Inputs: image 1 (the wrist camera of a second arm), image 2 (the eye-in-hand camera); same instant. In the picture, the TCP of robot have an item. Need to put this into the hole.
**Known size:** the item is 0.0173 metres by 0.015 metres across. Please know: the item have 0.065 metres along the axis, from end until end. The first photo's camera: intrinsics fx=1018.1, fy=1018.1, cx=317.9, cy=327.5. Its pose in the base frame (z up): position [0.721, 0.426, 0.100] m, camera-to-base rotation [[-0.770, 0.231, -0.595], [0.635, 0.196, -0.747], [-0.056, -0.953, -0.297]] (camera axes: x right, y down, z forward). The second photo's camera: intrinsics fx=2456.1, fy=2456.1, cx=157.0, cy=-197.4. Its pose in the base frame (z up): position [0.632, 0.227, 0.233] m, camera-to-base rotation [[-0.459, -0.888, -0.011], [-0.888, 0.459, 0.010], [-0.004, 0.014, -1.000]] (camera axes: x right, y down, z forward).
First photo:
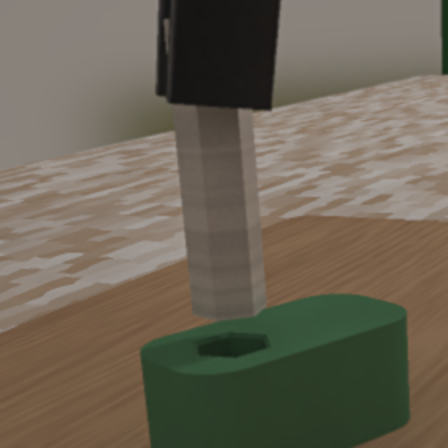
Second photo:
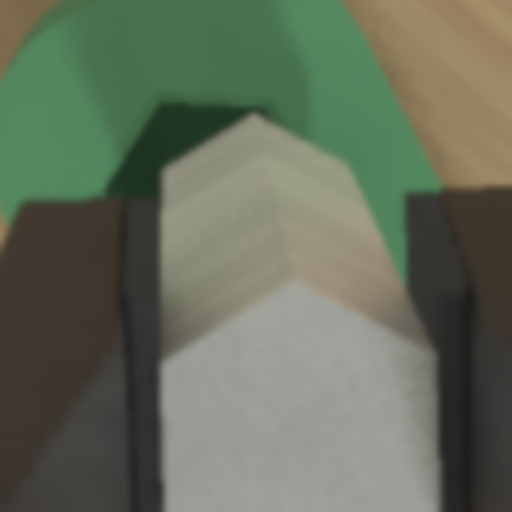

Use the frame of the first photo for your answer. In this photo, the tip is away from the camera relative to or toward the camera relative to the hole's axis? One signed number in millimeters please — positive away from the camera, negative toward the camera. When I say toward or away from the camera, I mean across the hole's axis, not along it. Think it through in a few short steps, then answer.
Tip at (229, 310), hole at (231, 344)
Gap along the axis ≈ 7.1 mm
Pushed straight in, it lands at (232, 339)
Its miss has a component of 5.2 px away from the camera
Scale that way ≈ 1.32 px/mm
Offset = 5.2 / 1.32 = 3.9 mm
So: +3.9

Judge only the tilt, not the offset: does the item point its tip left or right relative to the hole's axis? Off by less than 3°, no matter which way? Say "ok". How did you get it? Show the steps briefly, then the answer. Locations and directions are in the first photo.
Tip at (229, 310)
30 mm back along its center line: (218, 180)
If it were straight, that would be at (218, 180)
The difference has a component of 0.0 px left
At about 4.53 px/mm, that's 0.0 / 4.53 = 0.0 mm
Its tail end leans asin(0.0 / 30) = 0° that way
So: ok

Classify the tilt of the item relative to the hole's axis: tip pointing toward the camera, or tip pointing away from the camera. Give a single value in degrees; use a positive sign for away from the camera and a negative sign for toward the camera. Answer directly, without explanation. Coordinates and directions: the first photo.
0
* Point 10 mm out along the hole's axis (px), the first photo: (228, 302)
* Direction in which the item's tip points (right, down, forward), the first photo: [0.06, 0.95, 0.30]
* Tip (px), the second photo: (257, 220)
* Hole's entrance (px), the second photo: (207, 197)
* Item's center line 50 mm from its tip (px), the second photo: (287, 372)
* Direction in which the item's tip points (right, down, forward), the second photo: [0.00, -0.01, 1.00]
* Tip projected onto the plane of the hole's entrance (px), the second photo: (253, 205)

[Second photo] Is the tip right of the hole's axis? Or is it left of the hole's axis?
Right

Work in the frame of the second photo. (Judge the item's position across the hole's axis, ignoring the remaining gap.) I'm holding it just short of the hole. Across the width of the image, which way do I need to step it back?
To the left.
